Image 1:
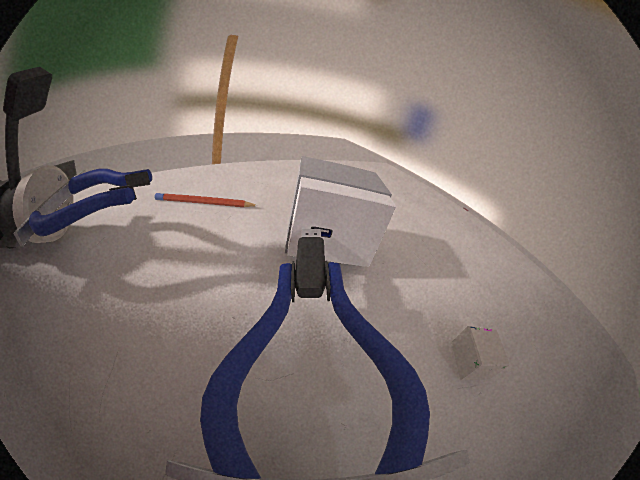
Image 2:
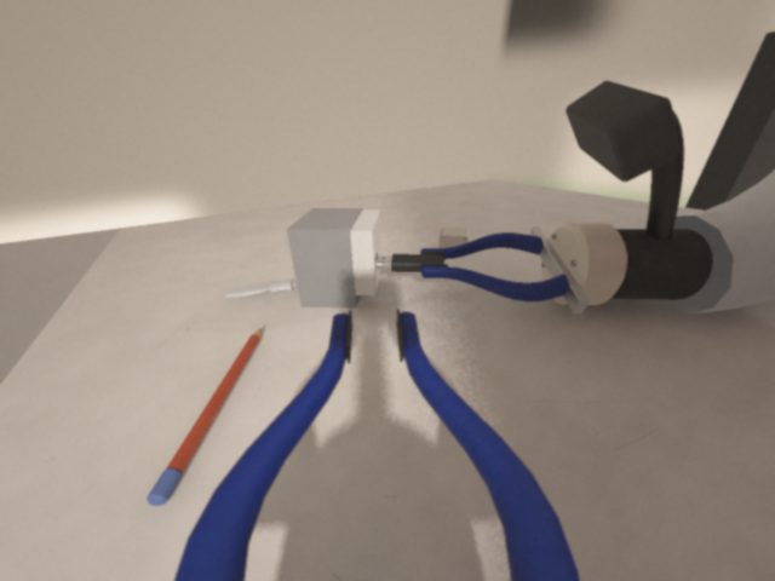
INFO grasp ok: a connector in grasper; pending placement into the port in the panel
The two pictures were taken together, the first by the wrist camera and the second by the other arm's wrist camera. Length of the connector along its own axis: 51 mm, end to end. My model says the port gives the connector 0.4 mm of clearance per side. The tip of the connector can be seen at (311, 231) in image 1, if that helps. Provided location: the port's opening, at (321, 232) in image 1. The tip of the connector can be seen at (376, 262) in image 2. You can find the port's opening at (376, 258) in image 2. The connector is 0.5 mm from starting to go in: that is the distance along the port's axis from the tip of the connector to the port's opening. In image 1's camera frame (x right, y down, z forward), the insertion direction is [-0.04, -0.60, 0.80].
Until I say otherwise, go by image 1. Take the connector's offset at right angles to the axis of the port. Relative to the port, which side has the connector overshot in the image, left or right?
Left
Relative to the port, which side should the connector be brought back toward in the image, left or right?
Right
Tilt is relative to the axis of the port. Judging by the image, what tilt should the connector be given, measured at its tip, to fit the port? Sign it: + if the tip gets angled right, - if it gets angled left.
-1.5°
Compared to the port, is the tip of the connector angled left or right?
Right.
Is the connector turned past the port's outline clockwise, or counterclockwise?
counterclockwise
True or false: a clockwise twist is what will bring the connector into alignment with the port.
True
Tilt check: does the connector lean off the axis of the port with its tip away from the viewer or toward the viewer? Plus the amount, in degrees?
0.7° away
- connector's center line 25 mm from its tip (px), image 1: (310, 256)
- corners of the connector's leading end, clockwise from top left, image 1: (301, 228), (320, 228), (320, 234), (302, 234)
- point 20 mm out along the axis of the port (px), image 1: (322, 251)
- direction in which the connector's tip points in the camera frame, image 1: [-0.02, -0.59, 0.80]
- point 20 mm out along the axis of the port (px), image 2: (401, 258)
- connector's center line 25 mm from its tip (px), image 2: (408, 263)
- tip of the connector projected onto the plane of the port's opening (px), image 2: (375, 262)
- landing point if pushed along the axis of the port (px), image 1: (311, 231)
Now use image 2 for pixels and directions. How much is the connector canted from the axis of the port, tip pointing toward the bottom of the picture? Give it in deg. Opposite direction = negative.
-0.4
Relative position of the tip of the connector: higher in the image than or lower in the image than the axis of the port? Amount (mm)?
3.0 mm lower
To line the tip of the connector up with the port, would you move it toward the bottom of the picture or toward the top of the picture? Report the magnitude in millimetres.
3.0 mm up
